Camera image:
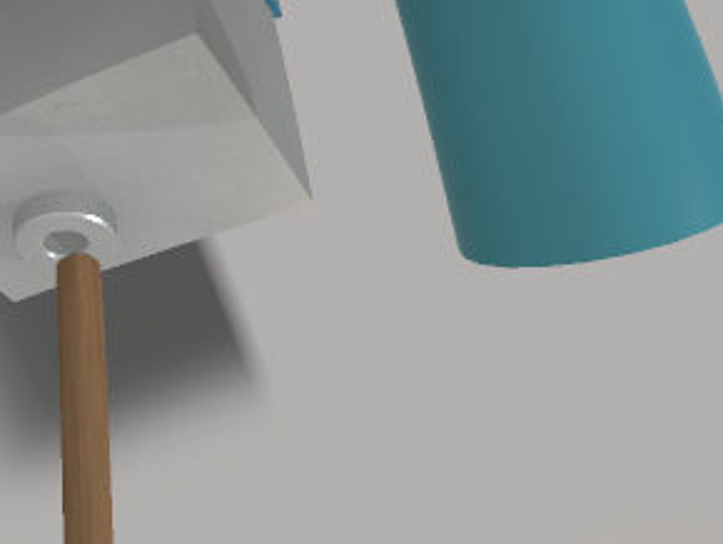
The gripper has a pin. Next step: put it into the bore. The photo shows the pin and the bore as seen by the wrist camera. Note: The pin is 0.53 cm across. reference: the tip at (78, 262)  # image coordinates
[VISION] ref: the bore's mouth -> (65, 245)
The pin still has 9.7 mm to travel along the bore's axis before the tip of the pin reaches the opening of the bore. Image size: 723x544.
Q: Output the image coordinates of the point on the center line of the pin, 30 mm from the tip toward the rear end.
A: (87, 496)

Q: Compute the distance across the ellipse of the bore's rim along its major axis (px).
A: 44 px

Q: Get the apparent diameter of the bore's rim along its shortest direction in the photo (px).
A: 25 px

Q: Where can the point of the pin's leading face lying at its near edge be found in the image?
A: (77, 253)

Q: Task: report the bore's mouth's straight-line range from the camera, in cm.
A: 14.0 cm

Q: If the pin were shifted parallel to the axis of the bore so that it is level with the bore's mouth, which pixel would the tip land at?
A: (75, 199)

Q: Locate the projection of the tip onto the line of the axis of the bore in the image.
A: (67, 306)

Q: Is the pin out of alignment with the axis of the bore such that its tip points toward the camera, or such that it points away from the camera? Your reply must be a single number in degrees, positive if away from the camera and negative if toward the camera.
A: -1

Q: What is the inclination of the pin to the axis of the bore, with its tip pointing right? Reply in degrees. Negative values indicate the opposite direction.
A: 0

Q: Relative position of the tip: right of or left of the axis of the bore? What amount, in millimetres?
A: right, 2 mm

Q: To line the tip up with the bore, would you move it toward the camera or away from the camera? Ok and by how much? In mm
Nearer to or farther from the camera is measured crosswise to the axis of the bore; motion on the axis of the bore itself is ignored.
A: away, 10 mm

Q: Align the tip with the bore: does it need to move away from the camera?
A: yes
